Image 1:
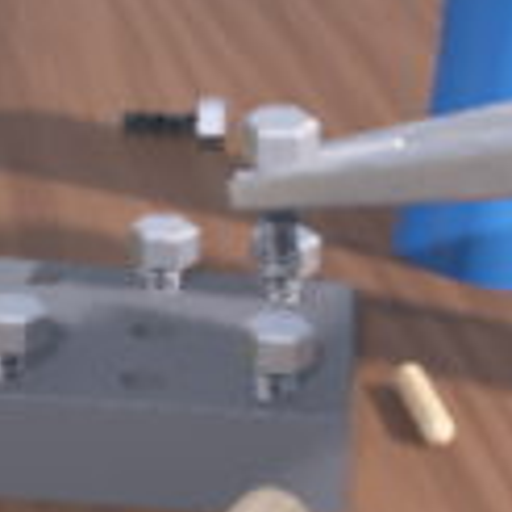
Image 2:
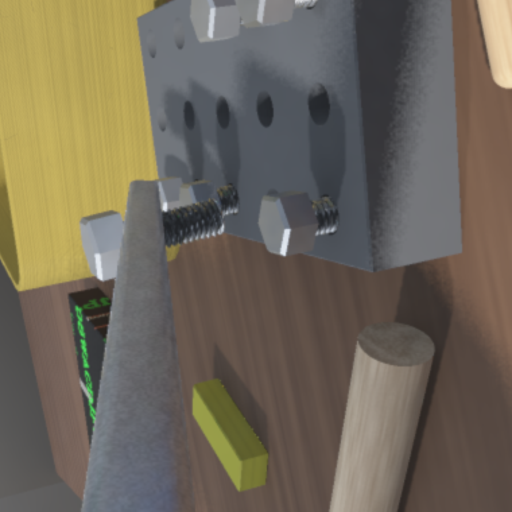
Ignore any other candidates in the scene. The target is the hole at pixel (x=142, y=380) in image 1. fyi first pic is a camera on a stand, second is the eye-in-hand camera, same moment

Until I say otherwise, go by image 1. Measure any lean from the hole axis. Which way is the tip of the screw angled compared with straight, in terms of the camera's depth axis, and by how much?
Away from the camera, 4°
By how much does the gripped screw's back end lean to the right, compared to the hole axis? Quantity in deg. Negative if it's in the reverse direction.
-2
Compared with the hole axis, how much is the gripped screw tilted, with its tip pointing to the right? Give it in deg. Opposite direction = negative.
2
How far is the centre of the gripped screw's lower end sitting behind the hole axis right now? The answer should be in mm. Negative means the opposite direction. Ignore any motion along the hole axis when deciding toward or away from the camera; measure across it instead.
3.2
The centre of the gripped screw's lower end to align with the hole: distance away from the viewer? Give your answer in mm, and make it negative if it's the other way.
-3.2
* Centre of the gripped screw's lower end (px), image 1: [277, 260]
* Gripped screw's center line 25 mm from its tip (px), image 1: [279, 136]
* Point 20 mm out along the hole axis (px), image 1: [146, 284]
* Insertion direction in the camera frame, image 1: [-0.08, 0.88, 0.46]
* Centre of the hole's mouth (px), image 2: [274, 206]
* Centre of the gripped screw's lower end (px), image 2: [217, 215]
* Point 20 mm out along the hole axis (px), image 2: [199, 220]
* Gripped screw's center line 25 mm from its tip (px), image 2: [104, 245]
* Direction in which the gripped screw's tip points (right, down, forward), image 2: [0.95, -0.26, 0.18]
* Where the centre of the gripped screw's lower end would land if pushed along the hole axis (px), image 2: [323, 195]
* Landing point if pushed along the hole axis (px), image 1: [269, 380]
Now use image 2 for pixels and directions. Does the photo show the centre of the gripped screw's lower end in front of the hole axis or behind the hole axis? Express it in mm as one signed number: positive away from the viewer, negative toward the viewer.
-24.8
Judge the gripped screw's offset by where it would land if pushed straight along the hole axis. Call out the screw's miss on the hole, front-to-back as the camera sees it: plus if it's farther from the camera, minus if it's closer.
-24.8 mm
